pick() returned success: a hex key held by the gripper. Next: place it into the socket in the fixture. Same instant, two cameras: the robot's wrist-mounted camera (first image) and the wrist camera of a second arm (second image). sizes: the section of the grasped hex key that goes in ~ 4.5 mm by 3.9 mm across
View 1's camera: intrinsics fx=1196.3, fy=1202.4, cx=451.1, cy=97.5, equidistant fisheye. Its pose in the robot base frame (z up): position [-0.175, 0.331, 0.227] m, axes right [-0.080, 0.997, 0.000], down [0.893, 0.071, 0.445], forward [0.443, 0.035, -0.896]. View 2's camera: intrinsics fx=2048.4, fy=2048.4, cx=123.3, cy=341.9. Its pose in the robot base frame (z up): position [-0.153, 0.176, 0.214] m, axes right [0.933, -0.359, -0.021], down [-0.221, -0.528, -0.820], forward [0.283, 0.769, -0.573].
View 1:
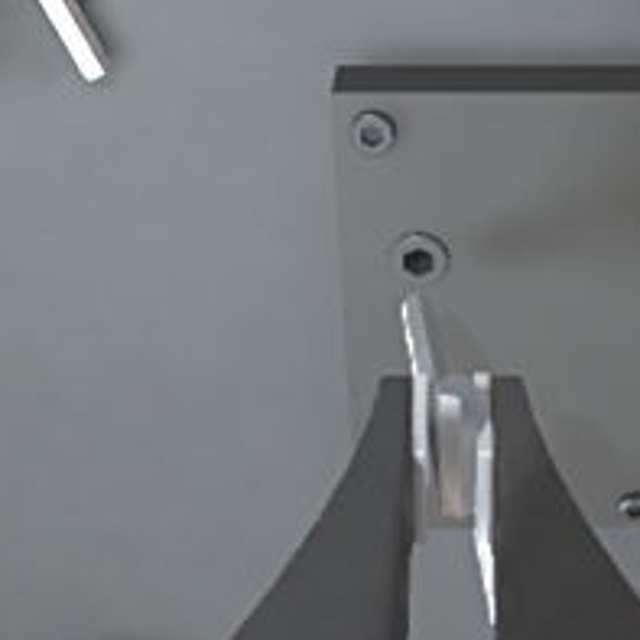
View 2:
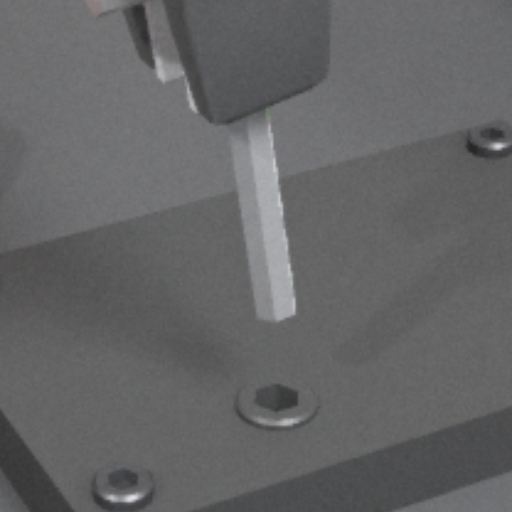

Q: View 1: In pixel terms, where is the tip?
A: (417, 306)
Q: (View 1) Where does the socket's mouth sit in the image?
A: (418, 262)
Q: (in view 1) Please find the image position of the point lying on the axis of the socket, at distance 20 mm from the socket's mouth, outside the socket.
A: (415, 349)
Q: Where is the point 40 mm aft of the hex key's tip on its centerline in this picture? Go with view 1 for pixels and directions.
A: (458, 494)
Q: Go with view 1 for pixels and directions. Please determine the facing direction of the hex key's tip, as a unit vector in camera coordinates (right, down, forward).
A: [-0.14, -0.36, 0.92]
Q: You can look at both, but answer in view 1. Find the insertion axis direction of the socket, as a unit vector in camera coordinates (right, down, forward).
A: [0.00, -0.44, 0.90]
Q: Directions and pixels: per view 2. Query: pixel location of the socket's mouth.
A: (276, 397)
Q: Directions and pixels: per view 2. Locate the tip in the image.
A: (276, 313)
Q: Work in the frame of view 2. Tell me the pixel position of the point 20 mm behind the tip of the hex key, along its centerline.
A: (250, 137)
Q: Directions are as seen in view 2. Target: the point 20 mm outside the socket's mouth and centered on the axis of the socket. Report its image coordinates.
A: (280, 237)
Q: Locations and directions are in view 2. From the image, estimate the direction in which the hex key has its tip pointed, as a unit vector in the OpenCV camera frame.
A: [0.16, 0.85, 0.50]
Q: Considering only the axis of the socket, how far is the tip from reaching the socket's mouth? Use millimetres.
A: 10.9 mm
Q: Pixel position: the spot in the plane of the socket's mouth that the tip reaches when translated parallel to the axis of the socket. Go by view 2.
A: (274, 398)
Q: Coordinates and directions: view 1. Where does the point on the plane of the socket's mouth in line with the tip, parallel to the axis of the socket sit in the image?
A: (418, 261)
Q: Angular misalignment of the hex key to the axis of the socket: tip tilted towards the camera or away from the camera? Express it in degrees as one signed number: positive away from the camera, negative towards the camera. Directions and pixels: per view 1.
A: 6
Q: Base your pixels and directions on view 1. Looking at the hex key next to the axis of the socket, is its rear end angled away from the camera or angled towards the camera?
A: Towards
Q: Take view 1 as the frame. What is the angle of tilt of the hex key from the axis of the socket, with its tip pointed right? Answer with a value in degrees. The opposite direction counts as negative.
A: -8
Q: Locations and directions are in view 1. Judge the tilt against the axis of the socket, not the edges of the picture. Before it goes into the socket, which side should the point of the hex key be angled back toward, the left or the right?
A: It should be angled back toward the right.
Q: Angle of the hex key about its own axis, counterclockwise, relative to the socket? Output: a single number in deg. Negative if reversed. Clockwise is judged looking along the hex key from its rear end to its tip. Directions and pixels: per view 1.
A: 0
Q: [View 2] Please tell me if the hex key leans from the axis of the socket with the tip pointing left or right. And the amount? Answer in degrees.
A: Right, 9°
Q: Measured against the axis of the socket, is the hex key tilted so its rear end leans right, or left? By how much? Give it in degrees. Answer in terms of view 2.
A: Left, 9°
